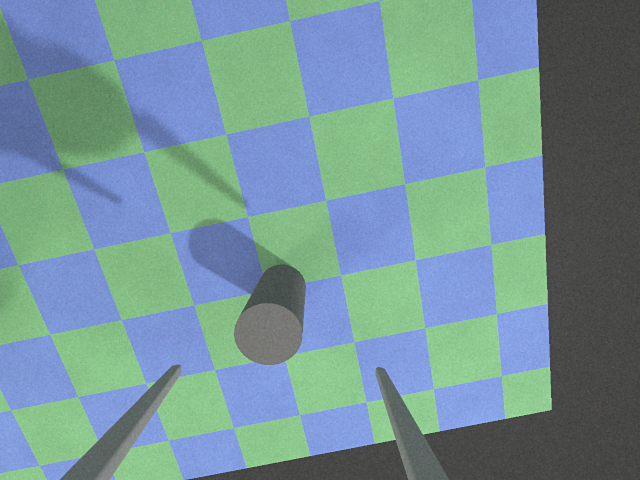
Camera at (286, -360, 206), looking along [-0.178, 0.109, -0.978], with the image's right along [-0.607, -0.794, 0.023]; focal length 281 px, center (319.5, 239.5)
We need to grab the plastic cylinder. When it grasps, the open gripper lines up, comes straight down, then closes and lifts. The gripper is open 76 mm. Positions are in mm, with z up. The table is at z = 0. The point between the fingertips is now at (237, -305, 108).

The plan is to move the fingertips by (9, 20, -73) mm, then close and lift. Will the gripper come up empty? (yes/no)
no

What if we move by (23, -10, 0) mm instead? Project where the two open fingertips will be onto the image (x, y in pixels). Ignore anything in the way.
(157, 311) and (361, 315)
